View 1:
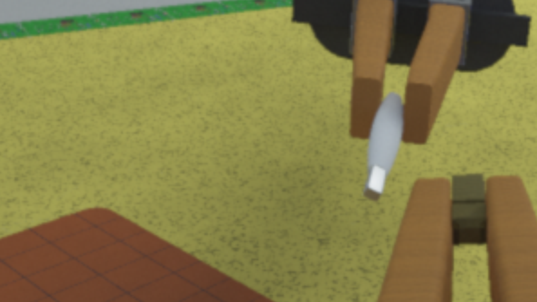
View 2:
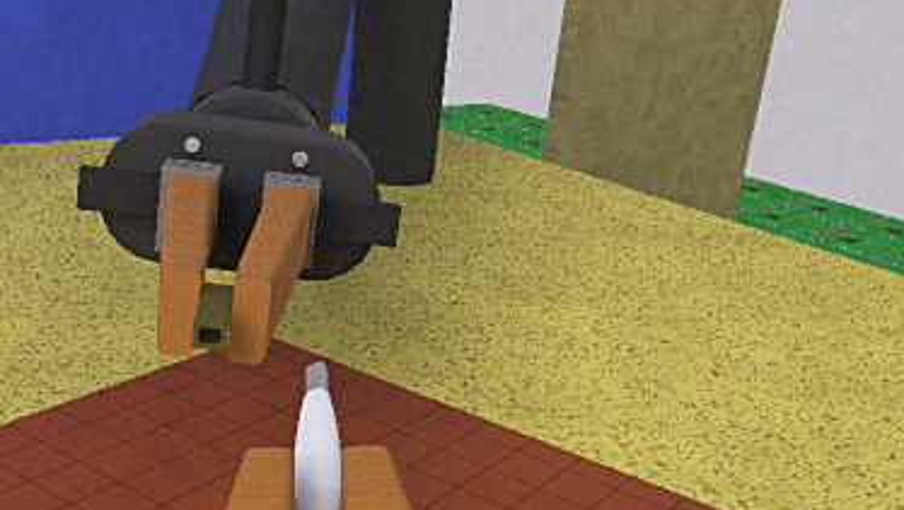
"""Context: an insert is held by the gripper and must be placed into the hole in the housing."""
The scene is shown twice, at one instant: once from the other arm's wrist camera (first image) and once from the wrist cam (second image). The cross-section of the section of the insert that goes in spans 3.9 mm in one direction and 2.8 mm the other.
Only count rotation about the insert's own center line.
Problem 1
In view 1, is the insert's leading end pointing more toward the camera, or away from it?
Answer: Toward

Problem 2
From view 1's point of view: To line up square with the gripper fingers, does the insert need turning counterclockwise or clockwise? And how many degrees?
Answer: 23 degrees counterclockwise
